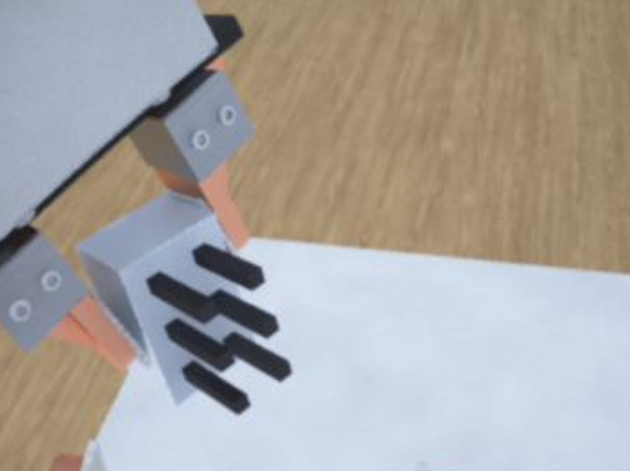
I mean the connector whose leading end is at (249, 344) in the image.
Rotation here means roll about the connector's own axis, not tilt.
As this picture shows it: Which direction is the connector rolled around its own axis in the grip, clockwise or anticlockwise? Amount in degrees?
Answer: Clockwise, 14 degrees
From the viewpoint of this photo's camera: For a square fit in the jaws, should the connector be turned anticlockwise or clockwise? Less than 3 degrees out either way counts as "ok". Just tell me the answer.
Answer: Anticlockwise
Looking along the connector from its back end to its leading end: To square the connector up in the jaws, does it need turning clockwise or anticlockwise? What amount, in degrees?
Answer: Clockwise, 14 degrees
